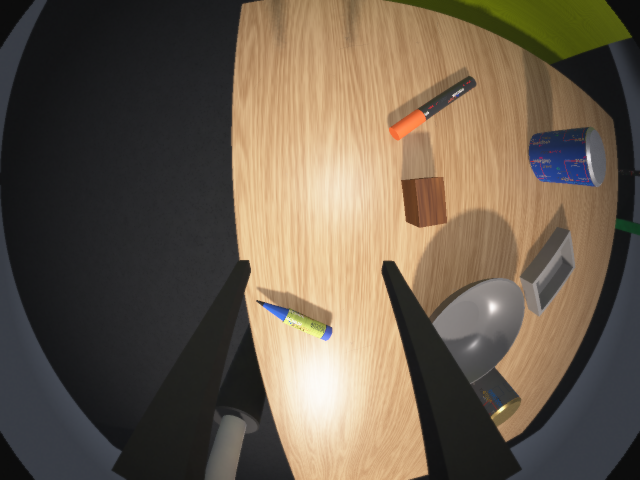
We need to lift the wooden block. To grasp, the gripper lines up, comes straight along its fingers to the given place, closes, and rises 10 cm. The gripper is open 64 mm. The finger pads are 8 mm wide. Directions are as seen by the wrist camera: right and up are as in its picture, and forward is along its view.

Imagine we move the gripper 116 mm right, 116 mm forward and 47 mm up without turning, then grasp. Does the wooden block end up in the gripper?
Yes.

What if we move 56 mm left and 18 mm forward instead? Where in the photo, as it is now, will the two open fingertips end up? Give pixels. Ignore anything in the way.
(176, 259) and (273, 262)

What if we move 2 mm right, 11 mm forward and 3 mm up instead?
(260, 257) and (381, 257)
